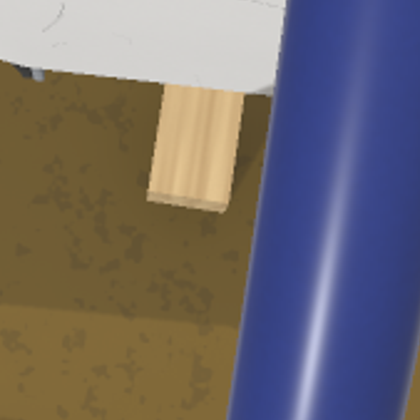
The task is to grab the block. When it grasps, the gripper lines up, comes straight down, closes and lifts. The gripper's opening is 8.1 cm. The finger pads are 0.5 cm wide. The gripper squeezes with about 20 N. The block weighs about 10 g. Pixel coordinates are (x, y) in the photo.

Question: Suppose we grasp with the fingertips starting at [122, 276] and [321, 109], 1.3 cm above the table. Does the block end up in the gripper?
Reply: No
